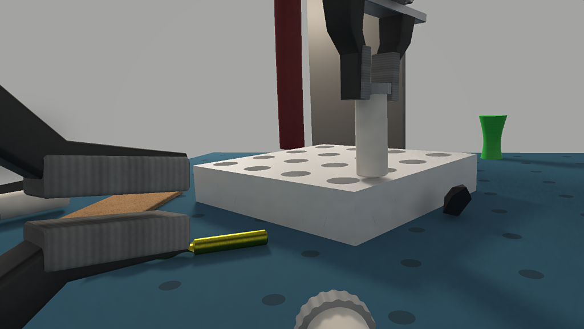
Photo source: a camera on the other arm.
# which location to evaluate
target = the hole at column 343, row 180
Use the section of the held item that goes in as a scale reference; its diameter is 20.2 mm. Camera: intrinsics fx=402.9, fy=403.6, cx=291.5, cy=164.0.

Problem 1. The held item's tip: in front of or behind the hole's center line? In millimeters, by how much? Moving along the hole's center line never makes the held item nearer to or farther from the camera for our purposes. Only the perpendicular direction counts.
Hard to tell from this view: probably between 4 mm in front and 10 mm behind. I'd look again from closer, or from another side.
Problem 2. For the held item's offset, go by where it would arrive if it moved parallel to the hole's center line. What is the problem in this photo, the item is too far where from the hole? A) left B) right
B
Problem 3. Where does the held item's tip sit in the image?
(372, 175)
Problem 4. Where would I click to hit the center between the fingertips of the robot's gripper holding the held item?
(370, 100)
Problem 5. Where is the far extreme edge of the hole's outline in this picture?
(343, 177)
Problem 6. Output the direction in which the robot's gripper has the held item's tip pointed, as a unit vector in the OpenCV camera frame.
[0.04, 0.99, 0.13]
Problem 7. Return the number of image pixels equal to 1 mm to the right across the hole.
1.6
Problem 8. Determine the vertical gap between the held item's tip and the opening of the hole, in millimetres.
2
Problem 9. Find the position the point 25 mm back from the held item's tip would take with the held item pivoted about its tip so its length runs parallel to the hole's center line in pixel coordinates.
(371, 136)
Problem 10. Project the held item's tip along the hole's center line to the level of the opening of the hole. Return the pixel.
(372, 178)
